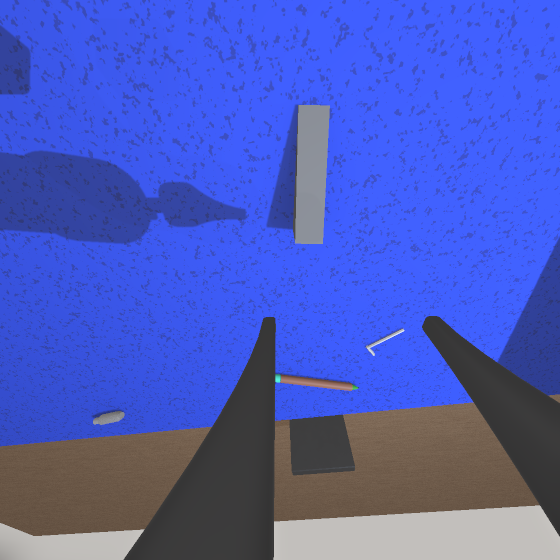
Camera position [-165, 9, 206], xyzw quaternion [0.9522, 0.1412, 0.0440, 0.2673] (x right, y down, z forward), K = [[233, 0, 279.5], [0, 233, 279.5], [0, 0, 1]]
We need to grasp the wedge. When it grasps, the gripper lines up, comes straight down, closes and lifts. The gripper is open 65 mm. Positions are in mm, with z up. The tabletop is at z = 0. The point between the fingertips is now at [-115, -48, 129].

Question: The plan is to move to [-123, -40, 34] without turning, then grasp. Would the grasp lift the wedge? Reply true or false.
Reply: false

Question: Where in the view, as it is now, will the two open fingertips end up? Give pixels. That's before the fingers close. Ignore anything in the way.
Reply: [268, 228] and [353, 228]

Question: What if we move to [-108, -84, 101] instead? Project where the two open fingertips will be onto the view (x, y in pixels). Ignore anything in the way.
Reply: [269, 337] and [374, 336]

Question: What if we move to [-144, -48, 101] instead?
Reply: [221, 274] and [346, 273]
